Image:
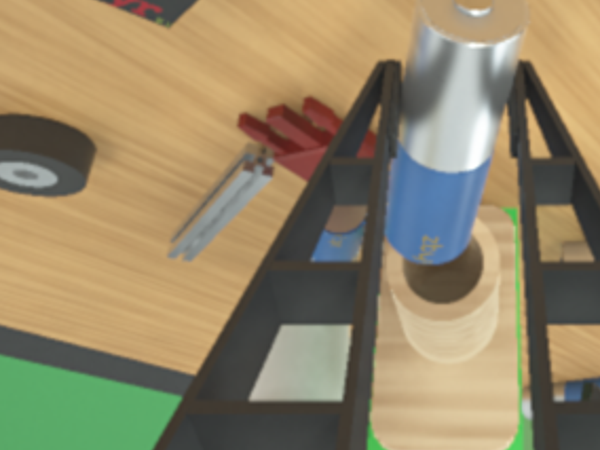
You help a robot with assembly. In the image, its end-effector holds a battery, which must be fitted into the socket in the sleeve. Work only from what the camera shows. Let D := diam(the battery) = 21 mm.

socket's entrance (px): [442, 262]
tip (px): [427, 225]
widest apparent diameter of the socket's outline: 83 px
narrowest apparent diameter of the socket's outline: 80 px
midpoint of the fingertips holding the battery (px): [454, 72]
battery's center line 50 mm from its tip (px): [457, 80]
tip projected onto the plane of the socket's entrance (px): [438, 290]
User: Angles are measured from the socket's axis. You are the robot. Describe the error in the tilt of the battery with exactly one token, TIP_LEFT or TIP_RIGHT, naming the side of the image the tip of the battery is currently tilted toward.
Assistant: TIP_LEFT
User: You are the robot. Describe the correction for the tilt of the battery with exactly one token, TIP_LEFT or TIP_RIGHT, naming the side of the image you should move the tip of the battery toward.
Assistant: TIP_RIGHT
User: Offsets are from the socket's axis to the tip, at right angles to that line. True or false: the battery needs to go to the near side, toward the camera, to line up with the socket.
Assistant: False
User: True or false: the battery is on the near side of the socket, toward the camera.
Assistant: True
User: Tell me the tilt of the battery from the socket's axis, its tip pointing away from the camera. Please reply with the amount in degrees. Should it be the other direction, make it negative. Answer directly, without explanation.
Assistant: -11.4
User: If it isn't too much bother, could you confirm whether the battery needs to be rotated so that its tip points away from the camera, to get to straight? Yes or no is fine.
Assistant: Yes
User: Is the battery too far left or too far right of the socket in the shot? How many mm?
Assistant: Left, 2.5 mm
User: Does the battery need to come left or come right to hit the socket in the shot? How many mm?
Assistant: Right, 2.5 mm
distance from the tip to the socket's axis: 8.1 mm
